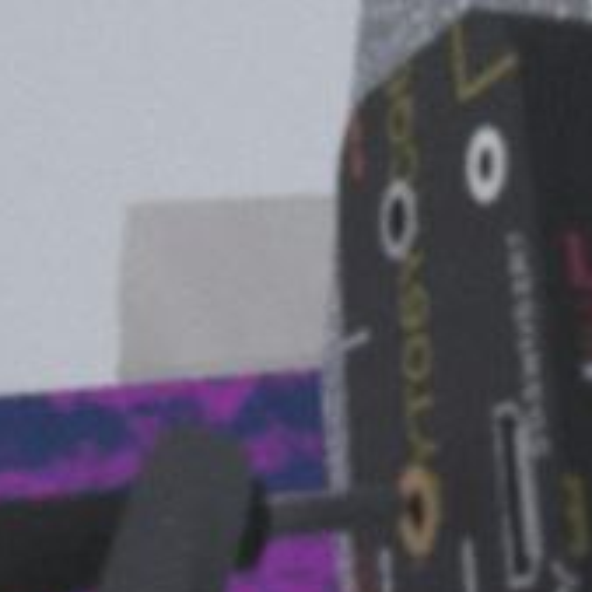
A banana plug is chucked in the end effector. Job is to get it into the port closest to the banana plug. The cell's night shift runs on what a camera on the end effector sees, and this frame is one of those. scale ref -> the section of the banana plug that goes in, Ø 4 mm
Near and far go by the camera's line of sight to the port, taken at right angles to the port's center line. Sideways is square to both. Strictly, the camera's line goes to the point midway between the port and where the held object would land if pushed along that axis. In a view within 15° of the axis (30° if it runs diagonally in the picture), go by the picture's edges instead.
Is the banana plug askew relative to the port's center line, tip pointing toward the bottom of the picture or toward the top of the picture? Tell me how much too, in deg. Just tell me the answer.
1° up
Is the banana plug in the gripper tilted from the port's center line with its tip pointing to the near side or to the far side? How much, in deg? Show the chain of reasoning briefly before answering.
If it were straight, the banana plug would be seen about 66° from end-on
It's seen about 54° from end-on
Its rear end leans 66 - 54 = 12° to the near side, so its tip points to the far side
=> 12° to the far side
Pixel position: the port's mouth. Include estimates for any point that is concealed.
[417, 510]
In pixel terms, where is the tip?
[400, 503]
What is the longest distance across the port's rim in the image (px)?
44
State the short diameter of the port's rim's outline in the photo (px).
17
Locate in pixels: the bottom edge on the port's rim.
[418, 532]
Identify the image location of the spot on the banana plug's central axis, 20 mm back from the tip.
[228, 524]
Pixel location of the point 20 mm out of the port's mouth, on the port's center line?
[233, 530]
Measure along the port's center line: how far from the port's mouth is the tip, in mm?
2.9 mm
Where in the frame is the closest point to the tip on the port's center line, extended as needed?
[392, 512]
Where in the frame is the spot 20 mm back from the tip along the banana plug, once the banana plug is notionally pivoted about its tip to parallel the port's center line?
[211, 523]
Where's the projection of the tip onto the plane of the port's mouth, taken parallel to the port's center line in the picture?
[425, 500]
